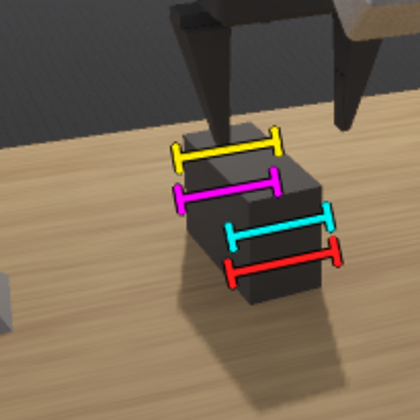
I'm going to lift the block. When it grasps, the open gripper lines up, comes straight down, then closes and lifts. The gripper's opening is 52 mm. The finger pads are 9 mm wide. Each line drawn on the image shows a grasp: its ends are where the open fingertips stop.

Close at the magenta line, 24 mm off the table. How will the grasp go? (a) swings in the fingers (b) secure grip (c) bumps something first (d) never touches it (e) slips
b
